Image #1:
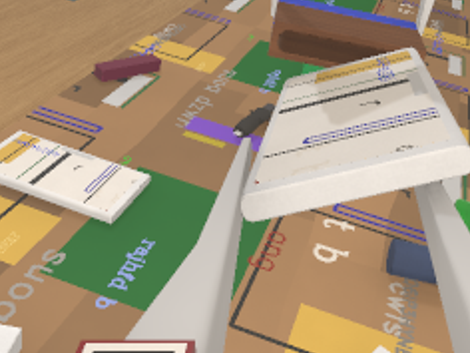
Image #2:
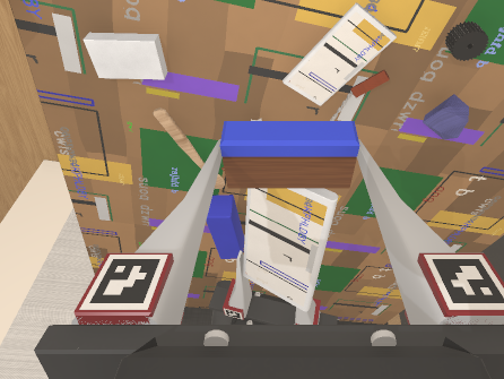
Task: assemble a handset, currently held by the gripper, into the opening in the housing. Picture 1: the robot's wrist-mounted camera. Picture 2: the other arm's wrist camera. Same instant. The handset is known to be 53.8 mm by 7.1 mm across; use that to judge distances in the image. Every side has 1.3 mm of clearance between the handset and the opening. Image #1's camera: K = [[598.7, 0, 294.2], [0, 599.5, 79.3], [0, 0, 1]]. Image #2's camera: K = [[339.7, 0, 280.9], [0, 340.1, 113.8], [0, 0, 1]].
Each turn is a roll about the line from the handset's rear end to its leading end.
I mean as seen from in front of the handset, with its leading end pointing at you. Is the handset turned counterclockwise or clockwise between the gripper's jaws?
Clockwise
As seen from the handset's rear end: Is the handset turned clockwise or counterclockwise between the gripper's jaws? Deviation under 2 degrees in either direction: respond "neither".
Counterclockwise
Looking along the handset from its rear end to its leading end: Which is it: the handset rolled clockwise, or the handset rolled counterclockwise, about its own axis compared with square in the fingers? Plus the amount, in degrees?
Counterclockwise, 15 degrees
